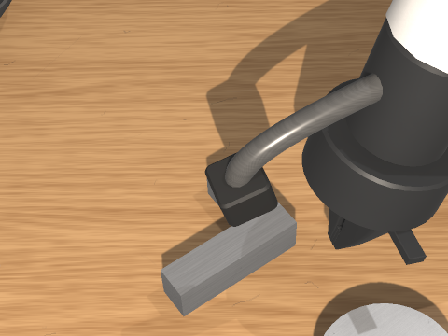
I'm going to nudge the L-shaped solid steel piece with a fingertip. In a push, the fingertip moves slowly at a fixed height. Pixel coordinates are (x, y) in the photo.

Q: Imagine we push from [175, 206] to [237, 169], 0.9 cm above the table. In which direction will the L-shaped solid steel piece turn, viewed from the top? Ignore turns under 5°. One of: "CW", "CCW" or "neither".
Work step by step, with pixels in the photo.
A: In the photo, it goes mostly right.
The center of mass is at [233, 235]. Projected to the push's height, it's at [234, 239].
The push's line passes above the center of mass.
Pushing right, above the center of mass, turns it clockwise.
Answer: CW
